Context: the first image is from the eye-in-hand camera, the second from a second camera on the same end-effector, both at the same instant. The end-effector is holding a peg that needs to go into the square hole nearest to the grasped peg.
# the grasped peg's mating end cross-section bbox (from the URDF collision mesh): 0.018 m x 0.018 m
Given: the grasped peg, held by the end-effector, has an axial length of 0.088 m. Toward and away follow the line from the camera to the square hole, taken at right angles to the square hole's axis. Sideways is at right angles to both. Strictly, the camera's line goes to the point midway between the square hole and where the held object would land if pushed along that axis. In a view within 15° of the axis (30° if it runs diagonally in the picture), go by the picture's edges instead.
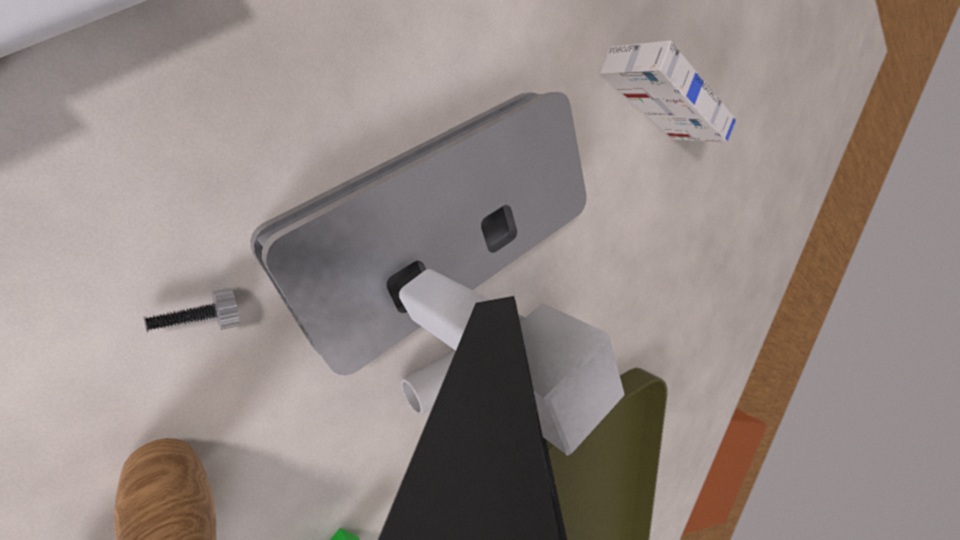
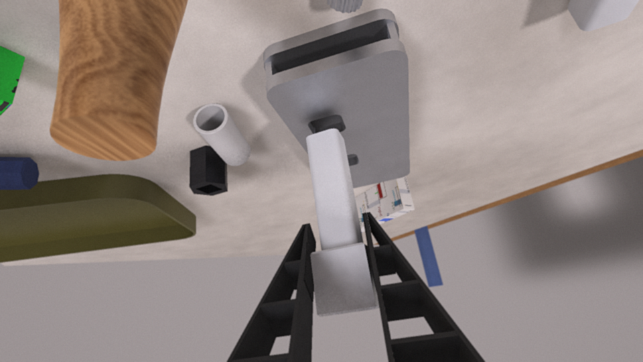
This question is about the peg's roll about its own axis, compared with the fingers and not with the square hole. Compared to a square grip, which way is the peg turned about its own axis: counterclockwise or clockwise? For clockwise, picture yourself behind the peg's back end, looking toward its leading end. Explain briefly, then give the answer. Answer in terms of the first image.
Across its leading end, its midline runs from (405, 308) to (440, 282)
Square in the fingers, that would run from (404, 306) to (441, 284)
So it's rolled about 8° counterclockwise
Final answer: counterclockwise
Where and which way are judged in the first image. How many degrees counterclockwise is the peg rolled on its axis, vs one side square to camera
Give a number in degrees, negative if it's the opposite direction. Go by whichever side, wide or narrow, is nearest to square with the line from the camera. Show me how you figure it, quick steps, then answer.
Across its leading end, its midline runs from (405, 308) to (440, 282)
Square to the camera, that would run from (411, 314) to (435, 276)
So it's rolled about 25° clockwise
Final answer: -25
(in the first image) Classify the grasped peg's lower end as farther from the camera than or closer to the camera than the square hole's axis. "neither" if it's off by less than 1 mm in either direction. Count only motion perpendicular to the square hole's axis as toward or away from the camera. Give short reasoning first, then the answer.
The first image: leading end at (423, 295), square hole at (410, 287)
The second image: leading end at (325, 139), square hole at (327, 126)
Let g be the gap along the axis, d the offset away from the first image's camera, and s the offset downward in the first image
s ≈ 0.2 mm
In the first image it looks 6.1 mm out along the axis: 0.57 g + 0.82 d = 6.1
In the second image it looks 6.7 mm out along the axis: 0.85 g + 0.33 d - 0.4 s = 6.7
Solving: g = 7.0 mm, d = 2.6 mm
Final answer: farther
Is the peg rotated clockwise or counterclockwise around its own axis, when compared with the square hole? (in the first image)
counterclockwise
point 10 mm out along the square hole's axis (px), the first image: (423, 294)
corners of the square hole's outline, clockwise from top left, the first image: (383, 280), (421, 257), (435, 292), (400, 316)
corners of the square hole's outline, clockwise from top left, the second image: (305, 122), (340, 113), (347, 130), (315, 138)
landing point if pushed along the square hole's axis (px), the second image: (323, 128)
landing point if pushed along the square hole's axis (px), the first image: (414, 290)
